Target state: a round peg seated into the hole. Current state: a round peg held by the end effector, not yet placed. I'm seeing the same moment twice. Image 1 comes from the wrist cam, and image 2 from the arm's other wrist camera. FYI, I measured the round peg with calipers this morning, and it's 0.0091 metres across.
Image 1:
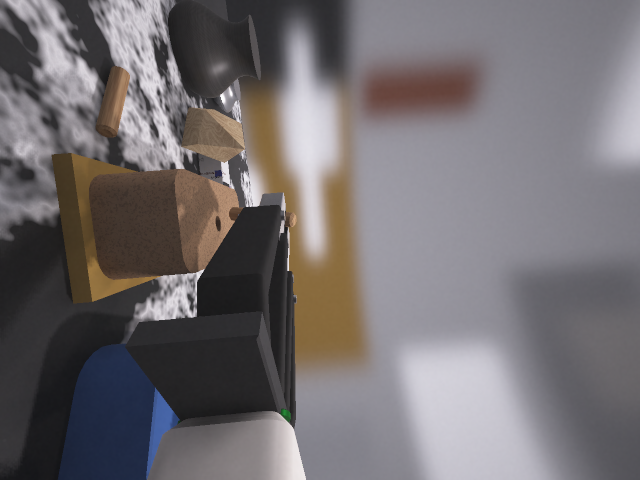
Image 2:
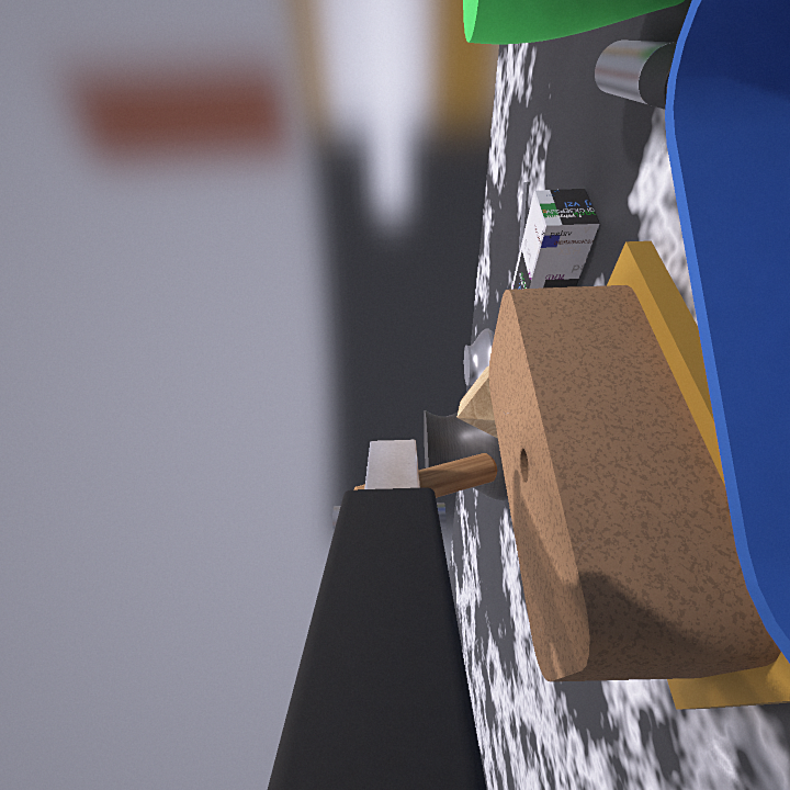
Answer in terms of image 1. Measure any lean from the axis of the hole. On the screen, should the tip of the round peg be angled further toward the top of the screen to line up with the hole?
No
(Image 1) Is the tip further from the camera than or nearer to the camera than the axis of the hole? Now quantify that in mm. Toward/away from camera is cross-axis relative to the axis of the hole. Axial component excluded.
Further, 3.2 mm
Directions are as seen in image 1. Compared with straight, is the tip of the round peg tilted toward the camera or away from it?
The tip is tilted 19° away from the camera.
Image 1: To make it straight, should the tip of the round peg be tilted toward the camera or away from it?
The tip should be tilted 19° toward the camera.
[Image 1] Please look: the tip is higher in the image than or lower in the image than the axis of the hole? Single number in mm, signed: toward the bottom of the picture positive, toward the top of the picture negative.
-5.7
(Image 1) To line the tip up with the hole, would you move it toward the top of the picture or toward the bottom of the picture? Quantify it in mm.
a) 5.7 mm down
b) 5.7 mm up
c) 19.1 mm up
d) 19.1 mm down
a
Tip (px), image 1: (231,213)
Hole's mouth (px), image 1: (218,223)
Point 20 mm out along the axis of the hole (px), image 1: (249,221)
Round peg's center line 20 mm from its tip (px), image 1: (258,216)
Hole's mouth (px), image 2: (523,465)
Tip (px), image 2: (491,466)
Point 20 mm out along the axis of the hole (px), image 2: (456,467)
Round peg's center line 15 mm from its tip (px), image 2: (448,478)
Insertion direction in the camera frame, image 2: [1.00, -0.03, -0.02]
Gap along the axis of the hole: 8.2 mm
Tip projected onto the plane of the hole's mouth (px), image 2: (518,465)
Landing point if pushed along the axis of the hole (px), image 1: (219,214)
